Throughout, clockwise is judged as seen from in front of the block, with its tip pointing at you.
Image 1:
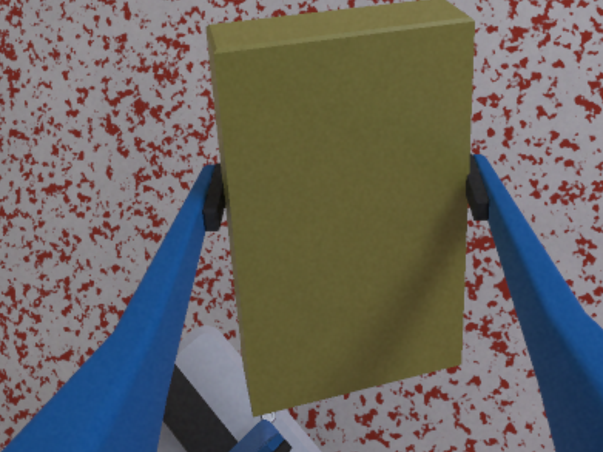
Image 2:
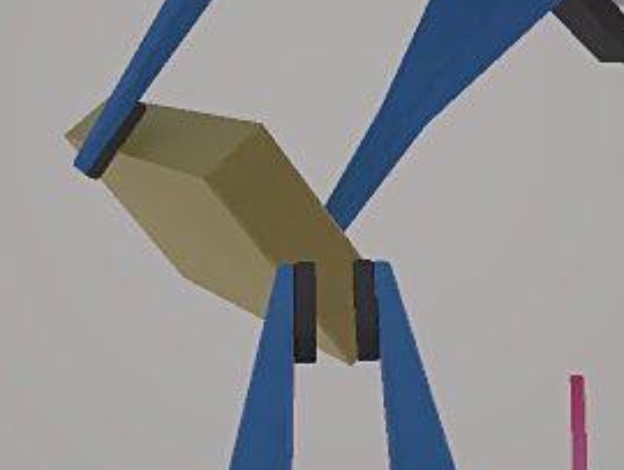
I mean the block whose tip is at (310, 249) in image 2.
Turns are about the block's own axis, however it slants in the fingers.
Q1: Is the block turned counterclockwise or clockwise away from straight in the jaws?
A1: Clockwise

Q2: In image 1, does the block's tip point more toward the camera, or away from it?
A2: Away
